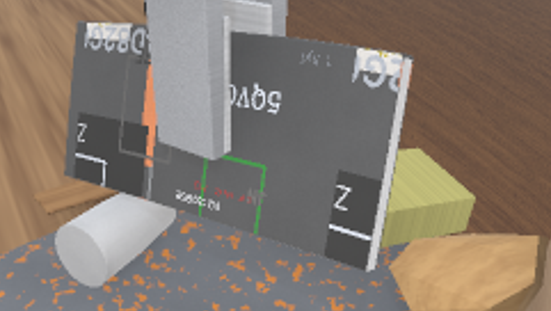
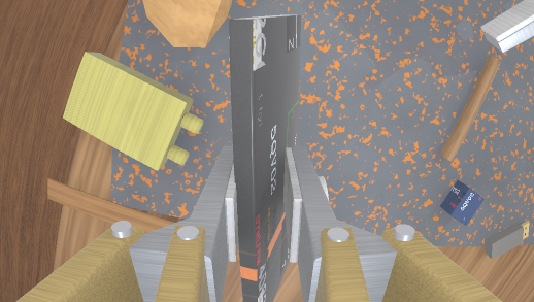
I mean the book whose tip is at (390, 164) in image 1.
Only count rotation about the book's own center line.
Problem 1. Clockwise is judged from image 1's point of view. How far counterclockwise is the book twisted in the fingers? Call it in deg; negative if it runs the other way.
-18
